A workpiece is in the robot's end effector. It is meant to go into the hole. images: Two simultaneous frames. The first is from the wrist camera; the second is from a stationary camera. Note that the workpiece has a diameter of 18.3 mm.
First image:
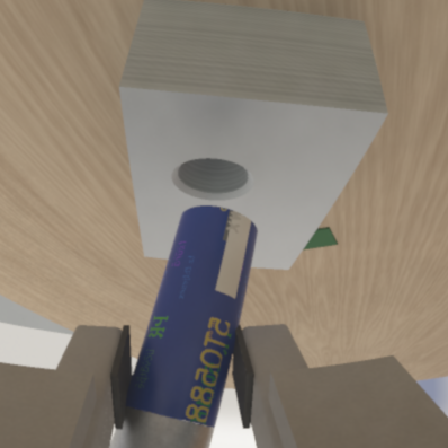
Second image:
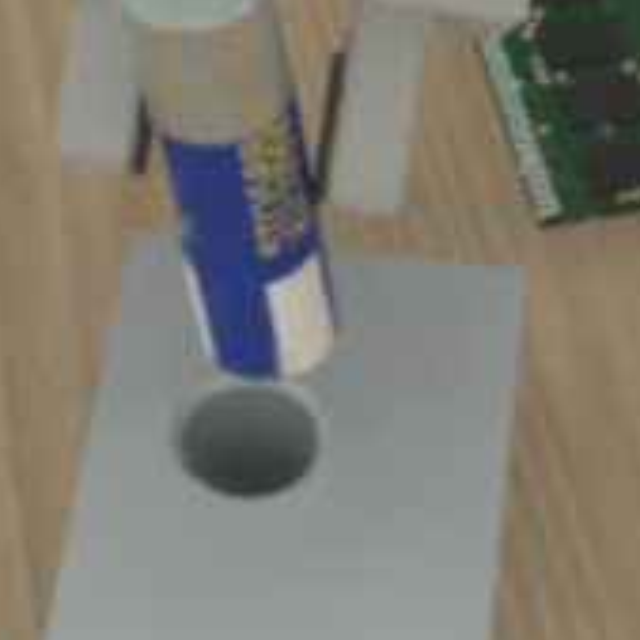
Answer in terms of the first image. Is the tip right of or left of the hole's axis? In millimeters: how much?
Right, 2.5 mm
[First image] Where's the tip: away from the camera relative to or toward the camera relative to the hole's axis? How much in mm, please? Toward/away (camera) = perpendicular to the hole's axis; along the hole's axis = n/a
Toward, 6.4 mm
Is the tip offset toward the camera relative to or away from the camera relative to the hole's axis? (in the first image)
Toward
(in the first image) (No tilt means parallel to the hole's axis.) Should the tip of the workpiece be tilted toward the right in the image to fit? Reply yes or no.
no
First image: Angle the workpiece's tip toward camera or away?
toward
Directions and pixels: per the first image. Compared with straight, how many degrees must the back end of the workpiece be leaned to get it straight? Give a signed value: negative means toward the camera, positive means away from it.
+3°
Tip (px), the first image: (219,225)
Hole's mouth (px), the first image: (212,181)
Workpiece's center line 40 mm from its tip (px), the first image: (175,393)
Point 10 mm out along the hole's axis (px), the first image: (209,214)
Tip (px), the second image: (272,330)
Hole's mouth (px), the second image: (250,434)
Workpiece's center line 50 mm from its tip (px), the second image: (213,64)
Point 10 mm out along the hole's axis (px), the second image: (249,391)
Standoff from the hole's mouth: 15.6 mm
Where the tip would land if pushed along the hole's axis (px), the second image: (272,398)
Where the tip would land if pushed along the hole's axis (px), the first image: (223,168)
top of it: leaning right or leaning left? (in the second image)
left
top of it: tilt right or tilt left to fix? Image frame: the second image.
right
